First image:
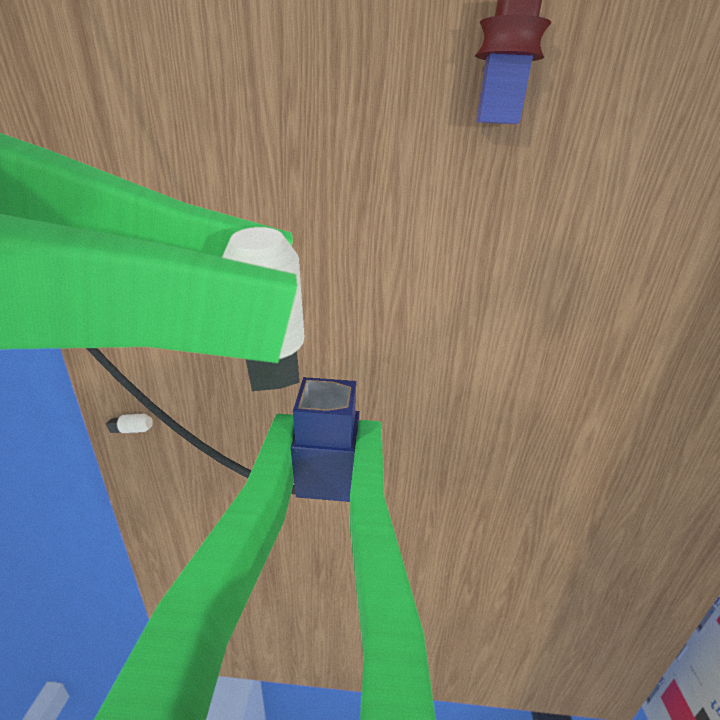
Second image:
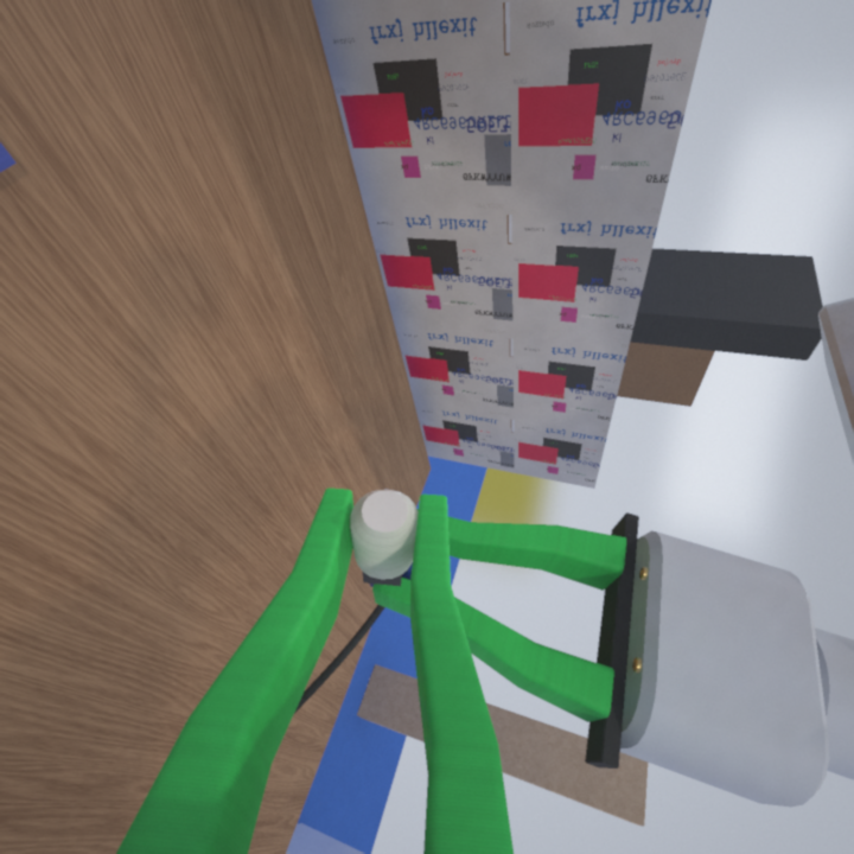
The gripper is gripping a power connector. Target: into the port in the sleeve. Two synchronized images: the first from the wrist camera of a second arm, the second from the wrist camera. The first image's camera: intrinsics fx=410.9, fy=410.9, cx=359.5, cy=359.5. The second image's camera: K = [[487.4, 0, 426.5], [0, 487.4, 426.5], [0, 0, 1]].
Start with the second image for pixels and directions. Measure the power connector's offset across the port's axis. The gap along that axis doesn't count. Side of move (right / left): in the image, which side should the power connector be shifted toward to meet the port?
Right

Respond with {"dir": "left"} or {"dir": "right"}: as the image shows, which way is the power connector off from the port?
{"dir": "left"}

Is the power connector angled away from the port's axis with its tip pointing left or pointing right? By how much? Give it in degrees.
Left, 4°

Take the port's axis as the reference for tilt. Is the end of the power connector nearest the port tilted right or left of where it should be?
left

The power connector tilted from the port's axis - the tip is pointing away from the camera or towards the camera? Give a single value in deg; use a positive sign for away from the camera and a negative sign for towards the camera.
2

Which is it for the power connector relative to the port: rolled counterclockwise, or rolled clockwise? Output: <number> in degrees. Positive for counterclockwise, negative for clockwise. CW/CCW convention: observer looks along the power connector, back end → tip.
14

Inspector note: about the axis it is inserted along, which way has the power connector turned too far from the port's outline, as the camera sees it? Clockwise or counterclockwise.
counterclockwise

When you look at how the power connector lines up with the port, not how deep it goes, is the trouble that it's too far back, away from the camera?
No

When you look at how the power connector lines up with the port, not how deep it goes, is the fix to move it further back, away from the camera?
Yes
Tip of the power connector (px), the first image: (275, 375)
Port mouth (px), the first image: (326, 395)
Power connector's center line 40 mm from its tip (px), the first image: (260, 259)
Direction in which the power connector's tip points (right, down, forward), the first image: [-0.03, 0.76, 0.65]
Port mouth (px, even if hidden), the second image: (394, 534)
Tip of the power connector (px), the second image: (384, 564)
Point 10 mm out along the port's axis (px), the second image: (393, 523)
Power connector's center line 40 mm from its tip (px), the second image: (384, 519)
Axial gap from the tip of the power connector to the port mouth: 9 mm
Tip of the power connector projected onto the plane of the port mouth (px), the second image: (386, 573)
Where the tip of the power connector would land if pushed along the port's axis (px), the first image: (278, 396)
